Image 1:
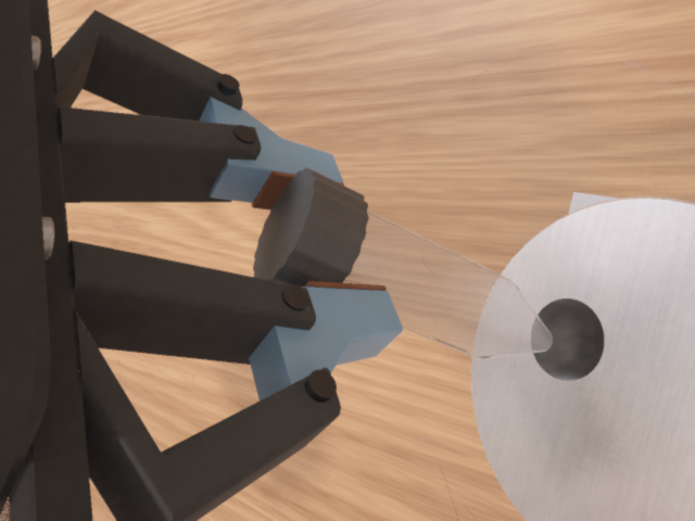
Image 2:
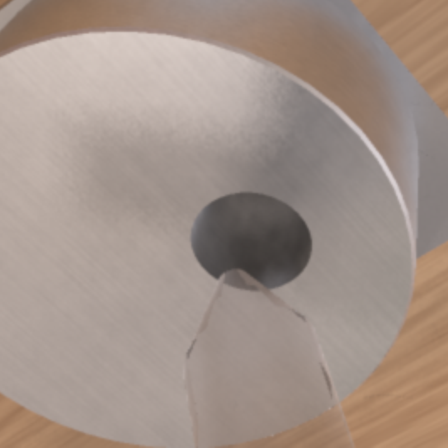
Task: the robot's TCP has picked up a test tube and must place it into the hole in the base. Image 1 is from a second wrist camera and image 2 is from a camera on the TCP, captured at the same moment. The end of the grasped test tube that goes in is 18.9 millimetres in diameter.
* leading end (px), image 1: (544, 341)
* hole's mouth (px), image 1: (565, 339)
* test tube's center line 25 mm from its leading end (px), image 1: (462, 305)
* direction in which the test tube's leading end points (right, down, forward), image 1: [0.84, 0.37, 0.40]
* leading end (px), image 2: (233, 281)
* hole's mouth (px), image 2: (251, 242)
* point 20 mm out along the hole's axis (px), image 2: (227, 328)
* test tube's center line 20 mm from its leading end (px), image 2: (256, 374)
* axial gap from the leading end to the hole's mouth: 10 mm
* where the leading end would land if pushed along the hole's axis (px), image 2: (244, 242)
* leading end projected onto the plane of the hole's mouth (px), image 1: (568, 343)

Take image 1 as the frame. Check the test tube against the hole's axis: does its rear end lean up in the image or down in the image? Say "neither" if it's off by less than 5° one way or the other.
up

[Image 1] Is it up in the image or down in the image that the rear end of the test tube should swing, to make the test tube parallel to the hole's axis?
down

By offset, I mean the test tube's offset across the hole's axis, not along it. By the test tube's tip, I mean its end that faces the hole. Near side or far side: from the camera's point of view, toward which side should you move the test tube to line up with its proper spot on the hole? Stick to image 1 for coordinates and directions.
Far side

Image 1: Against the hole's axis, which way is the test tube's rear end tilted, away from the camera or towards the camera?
away

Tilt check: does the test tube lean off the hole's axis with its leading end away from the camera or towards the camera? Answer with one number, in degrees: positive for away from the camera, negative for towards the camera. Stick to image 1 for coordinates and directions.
-12
